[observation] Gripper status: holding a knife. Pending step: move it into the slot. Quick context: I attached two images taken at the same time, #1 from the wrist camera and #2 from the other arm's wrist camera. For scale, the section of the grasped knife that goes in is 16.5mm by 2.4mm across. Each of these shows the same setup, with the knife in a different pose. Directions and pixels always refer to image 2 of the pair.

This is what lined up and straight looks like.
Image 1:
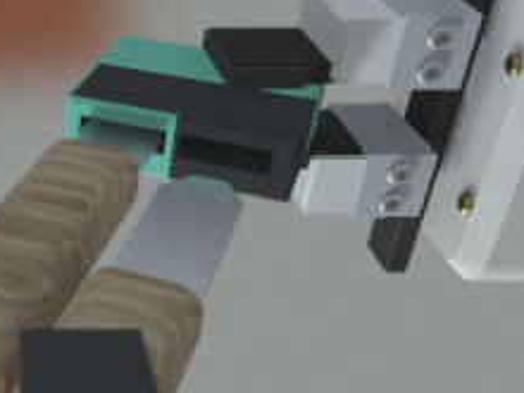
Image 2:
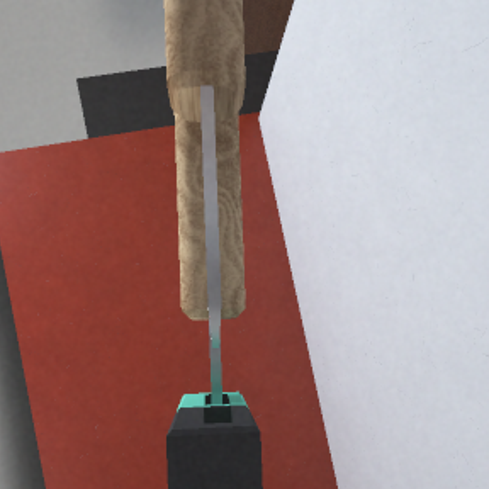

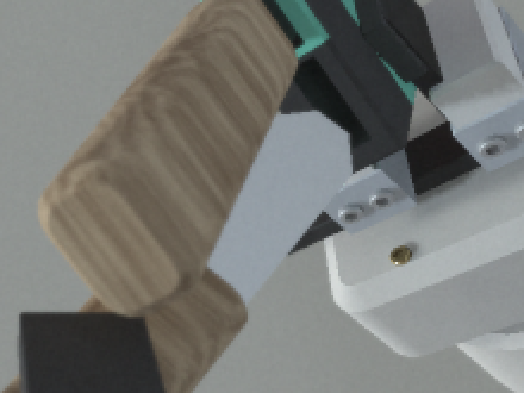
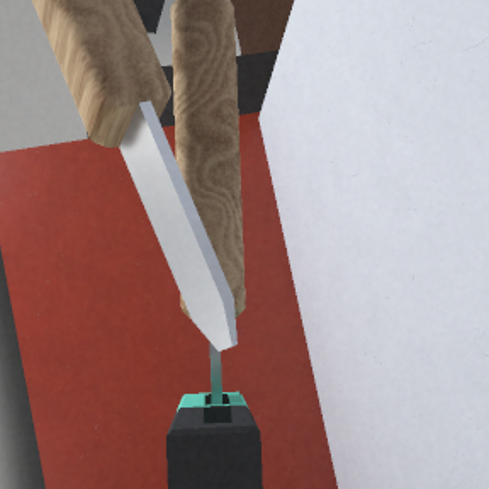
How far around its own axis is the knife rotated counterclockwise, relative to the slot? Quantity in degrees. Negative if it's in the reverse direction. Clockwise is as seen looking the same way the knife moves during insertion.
23
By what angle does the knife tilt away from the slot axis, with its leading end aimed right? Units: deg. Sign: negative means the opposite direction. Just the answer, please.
21

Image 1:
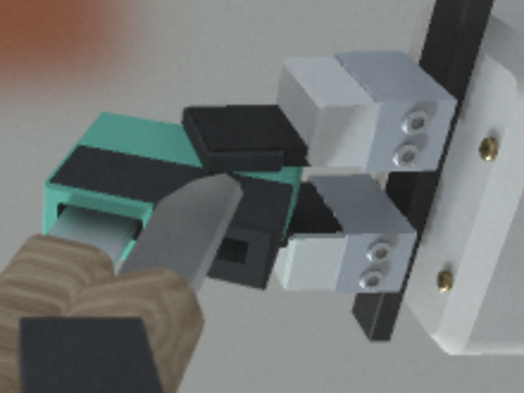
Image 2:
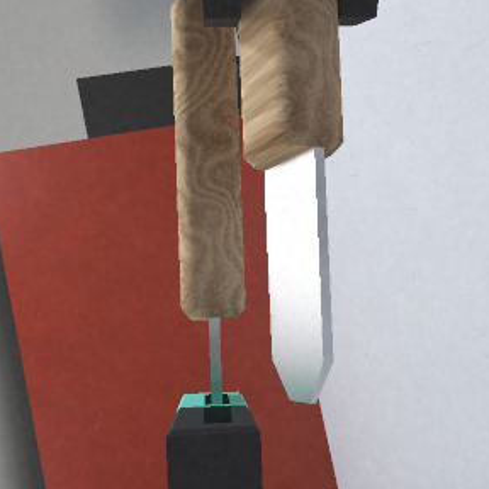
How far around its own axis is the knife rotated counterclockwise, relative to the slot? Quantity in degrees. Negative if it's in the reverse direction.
27
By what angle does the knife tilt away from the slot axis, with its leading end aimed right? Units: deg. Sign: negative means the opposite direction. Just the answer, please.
0
